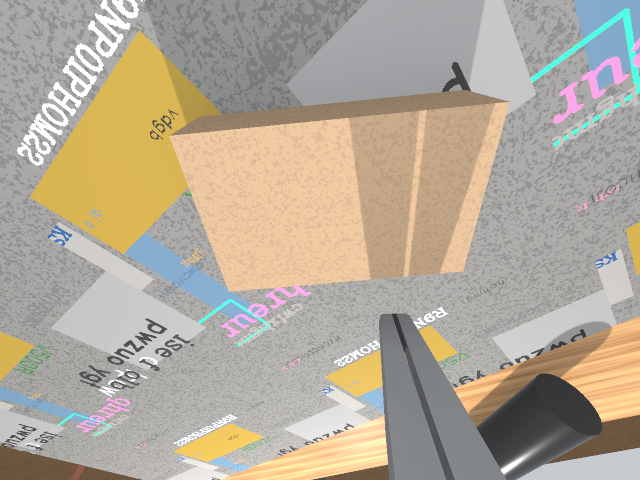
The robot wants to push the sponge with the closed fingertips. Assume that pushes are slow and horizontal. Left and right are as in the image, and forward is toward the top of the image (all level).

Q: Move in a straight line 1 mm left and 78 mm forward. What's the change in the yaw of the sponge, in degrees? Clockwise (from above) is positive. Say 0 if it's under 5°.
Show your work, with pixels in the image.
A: The push goes from (393, 316) to (423, 171).
In the image, it goes mostly up.
The center of mass is at (338, 198).
The push's line passes right of the center of mass.
Pushing up, right of the center of mass, turns it counterclockwise.
Answer: -33
